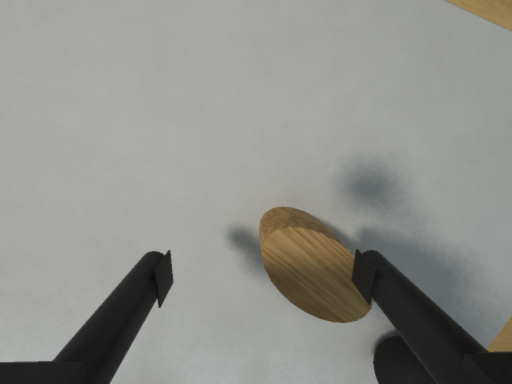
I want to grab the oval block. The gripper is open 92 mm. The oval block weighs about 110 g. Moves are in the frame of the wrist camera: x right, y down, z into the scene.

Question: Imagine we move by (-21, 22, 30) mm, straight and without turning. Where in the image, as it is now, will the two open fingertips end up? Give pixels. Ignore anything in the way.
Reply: (157, 284) and (300, 283)

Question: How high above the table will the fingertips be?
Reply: 53 mm

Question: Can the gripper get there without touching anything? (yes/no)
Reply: yes

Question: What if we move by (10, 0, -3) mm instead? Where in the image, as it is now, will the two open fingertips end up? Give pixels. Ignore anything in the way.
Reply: (190, 268) and (376, 267)

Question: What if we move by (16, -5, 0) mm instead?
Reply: (203, 255) and (383, 254)

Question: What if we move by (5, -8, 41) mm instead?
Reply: (202, 234) and (334, 234)

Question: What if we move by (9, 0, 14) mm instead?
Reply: (198, 257) and (359, 257)
